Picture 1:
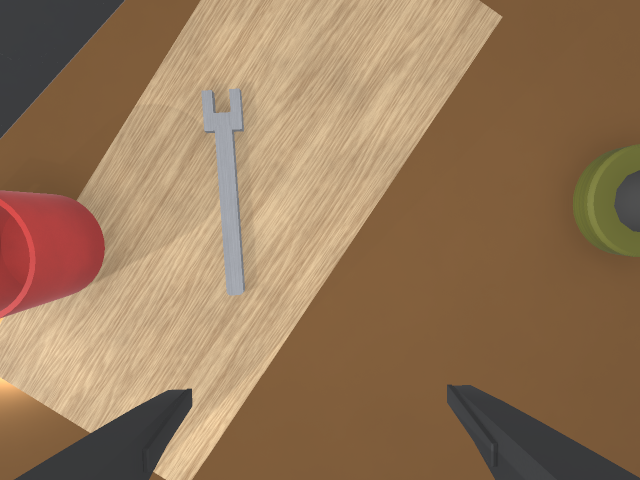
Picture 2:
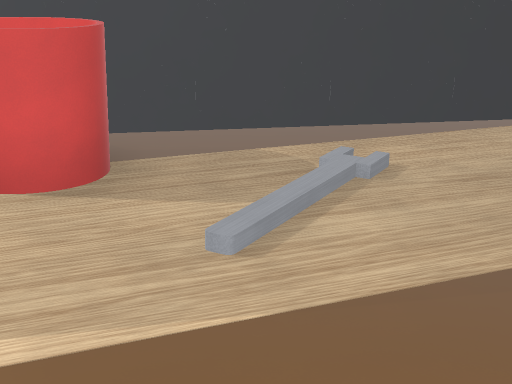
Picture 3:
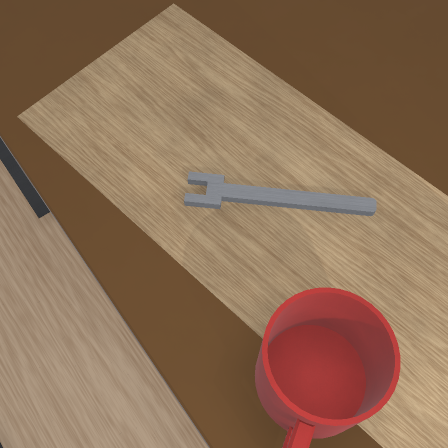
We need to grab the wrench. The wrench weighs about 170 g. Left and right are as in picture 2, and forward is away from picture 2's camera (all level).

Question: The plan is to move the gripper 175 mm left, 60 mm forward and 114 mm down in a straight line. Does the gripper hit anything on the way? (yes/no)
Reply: no
